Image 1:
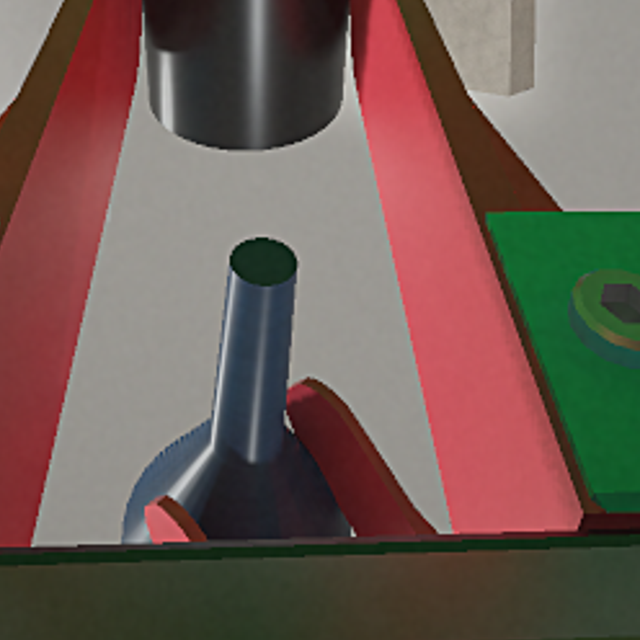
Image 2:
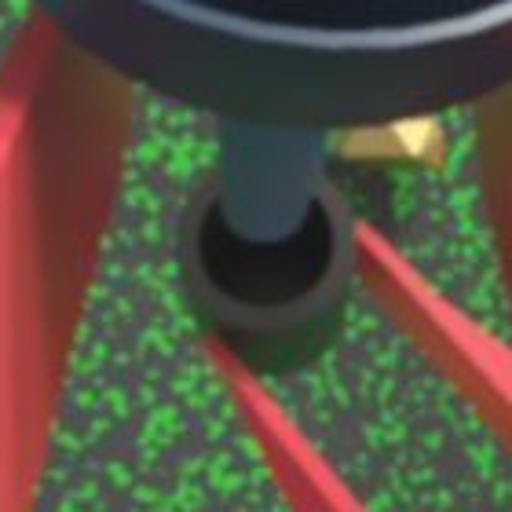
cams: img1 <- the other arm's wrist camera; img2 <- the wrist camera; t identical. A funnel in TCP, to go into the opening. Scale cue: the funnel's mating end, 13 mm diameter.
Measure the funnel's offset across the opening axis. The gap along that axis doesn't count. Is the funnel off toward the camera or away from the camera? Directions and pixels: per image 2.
toward the camera

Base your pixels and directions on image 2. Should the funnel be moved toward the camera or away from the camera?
away from the camera

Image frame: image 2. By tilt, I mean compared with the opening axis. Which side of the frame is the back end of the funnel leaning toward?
Right

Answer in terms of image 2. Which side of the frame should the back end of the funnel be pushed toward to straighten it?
Left

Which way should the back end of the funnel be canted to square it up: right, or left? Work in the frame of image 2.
It should be canted left.
